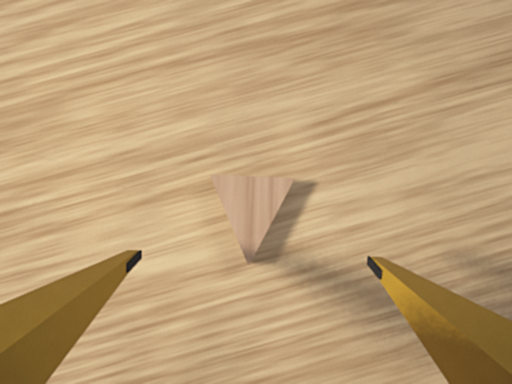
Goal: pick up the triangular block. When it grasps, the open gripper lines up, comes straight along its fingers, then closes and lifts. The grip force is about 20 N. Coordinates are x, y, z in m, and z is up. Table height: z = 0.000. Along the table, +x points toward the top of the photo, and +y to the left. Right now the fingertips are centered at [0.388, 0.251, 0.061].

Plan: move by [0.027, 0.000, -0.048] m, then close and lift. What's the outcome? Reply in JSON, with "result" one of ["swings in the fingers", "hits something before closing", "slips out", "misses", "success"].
{"result": "success"}

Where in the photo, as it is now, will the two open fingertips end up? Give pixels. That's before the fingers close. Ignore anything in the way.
[169, 203] and [341, 208]

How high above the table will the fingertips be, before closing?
0.013 m

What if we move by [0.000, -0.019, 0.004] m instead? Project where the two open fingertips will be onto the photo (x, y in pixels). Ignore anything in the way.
[180, 254] and [410, 261]
